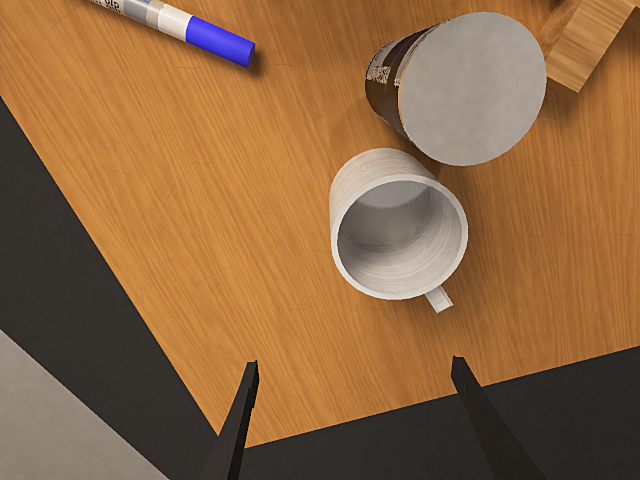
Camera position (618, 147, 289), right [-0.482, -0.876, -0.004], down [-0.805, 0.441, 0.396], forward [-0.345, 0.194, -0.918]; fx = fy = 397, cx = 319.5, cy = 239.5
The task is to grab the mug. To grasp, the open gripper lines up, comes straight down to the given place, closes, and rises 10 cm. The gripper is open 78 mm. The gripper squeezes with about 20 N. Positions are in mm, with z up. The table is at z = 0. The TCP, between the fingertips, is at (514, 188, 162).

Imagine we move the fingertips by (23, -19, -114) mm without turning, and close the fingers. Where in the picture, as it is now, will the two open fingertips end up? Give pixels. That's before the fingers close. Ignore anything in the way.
(290, 209) and (412, 205)

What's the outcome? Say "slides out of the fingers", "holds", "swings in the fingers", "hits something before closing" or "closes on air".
holds

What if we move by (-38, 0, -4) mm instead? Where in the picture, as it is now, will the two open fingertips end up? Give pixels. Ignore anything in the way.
(304, 421) and (479, 417)

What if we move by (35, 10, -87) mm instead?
(234, 230) and (368, 226)
